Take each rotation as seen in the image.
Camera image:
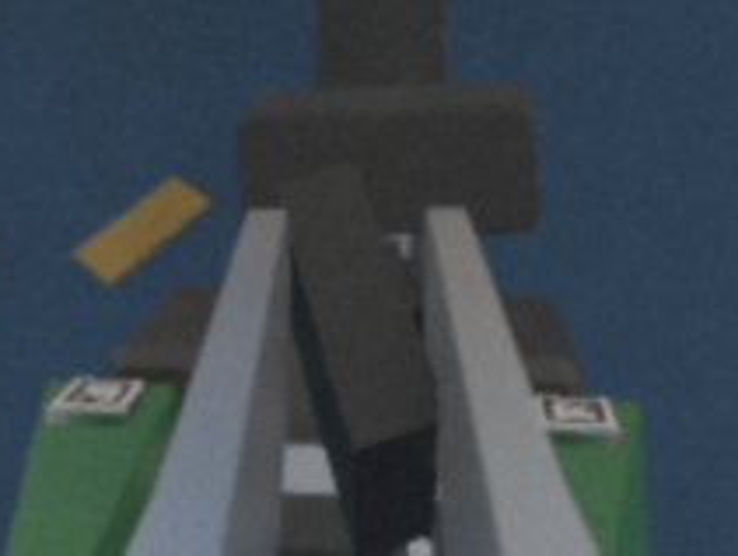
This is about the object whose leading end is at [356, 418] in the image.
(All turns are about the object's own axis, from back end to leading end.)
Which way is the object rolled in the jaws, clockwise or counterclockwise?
counterclockwise

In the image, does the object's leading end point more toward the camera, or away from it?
away
